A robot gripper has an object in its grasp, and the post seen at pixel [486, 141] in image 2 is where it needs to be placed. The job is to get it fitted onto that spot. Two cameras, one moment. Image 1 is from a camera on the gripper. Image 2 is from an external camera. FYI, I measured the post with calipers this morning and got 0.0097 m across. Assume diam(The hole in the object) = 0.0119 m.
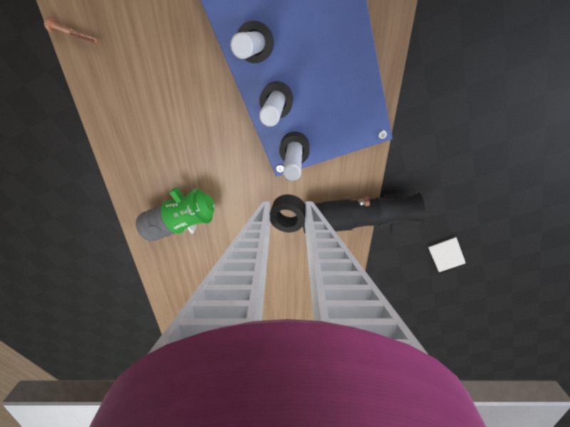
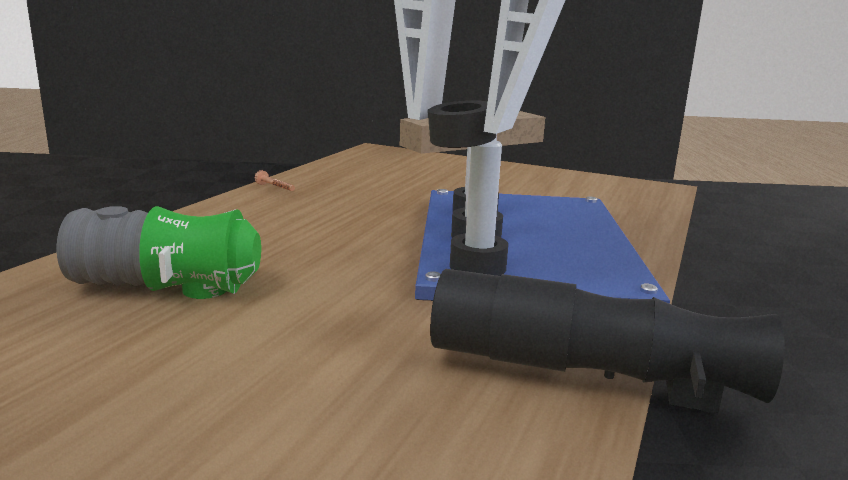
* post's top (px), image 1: (291, 173)
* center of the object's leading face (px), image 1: (289, 208)
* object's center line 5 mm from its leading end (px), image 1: (288, 213)
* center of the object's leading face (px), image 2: (463, 139)
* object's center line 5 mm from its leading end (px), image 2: (462, 122)
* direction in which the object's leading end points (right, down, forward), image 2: [0.09, 0.92, 0.38]
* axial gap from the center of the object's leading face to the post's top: 4 mm
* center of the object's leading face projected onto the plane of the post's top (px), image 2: (462, 152)
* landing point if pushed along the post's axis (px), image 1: (289, 205)
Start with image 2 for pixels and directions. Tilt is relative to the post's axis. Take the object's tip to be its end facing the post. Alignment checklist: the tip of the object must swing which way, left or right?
left
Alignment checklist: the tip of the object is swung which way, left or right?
right
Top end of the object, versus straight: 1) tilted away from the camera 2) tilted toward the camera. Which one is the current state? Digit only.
2
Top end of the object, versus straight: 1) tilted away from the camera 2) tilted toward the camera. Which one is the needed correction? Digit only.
1
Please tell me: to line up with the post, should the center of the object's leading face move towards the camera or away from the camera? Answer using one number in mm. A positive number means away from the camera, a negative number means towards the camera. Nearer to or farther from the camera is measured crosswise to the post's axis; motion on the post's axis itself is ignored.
18
